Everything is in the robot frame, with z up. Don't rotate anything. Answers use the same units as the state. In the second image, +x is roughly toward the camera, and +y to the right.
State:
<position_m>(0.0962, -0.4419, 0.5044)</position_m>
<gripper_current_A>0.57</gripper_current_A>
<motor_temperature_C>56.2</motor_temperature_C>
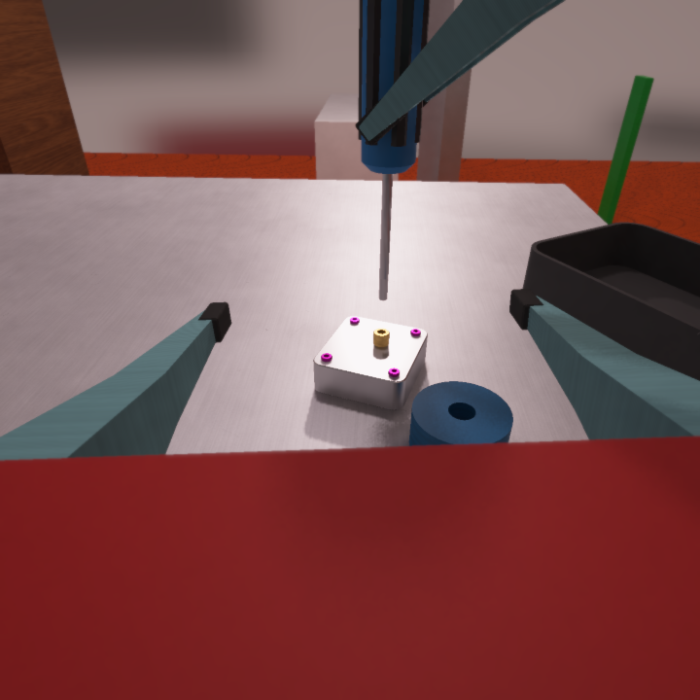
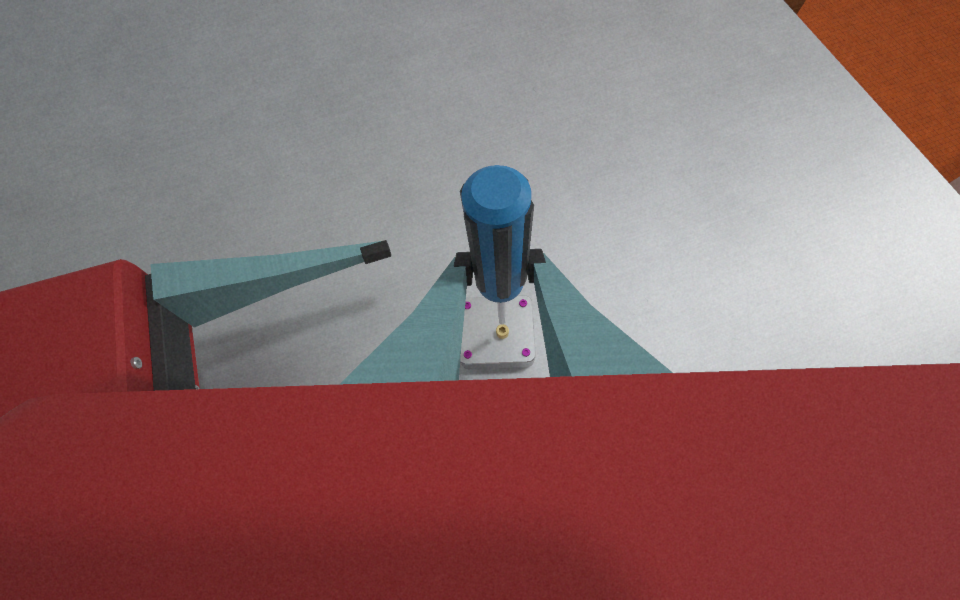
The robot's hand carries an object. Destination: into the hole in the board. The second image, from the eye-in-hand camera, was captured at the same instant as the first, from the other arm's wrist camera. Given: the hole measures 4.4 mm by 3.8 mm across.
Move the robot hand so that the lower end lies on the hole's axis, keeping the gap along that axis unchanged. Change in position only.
(0.0000, 0.0000, 0.0000)
